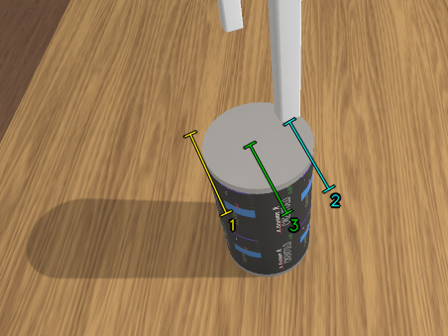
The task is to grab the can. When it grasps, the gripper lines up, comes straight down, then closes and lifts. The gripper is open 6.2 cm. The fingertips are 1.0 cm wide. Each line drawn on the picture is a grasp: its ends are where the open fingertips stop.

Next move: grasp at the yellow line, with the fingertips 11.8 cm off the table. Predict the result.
It slips out as the fingers close.
